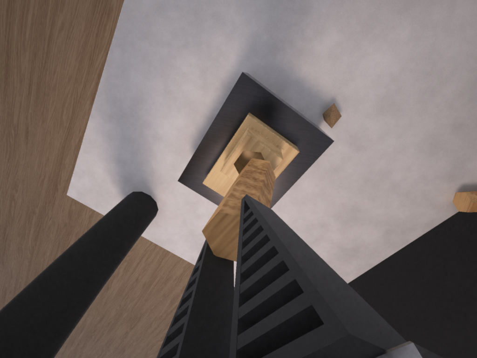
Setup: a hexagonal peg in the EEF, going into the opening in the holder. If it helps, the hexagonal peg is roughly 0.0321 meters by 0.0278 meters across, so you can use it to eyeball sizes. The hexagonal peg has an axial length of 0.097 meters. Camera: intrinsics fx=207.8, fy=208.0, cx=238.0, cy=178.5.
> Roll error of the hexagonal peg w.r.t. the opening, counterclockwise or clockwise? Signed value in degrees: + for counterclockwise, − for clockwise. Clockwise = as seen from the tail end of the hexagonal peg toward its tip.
-3

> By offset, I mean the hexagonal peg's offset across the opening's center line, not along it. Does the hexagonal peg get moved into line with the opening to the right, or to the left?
left

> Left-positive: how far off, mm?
-8 mm

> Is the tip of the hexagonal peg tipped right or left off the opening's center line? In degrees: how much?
Right, 7°

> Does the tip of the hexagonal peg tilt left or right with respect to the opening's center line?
Right

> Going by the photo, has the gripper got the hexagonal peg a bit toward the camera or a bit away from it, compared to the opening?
A bit away from the camera, 4 mm.

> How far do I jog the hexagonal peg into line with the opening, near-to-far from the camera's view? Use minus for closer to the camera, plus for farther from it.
-4 mm

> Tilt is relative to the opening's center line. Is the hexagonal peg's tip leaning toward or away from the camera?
It's leaning away from the camera.

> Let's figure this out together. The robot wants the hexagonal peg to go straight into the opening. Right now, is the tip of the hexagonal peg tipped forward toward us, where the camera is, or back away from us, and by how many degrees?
Back away from us, 4 degrees.

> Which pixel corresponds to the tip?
[258, 173]

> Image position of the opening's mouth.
[250, 165]

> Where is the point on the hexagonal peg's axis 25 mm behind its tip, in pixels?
[254, 184]

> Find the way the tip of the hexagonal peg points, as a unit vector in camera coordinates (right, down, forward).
[0.23, -0.36, 0.91]

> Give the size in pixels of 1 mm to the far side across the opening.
1.0

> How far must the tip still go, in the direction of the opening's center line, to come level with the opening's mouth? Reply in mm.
8 mm

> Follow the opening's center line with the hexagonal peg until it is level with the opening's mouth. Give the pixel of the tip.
[258, 170]
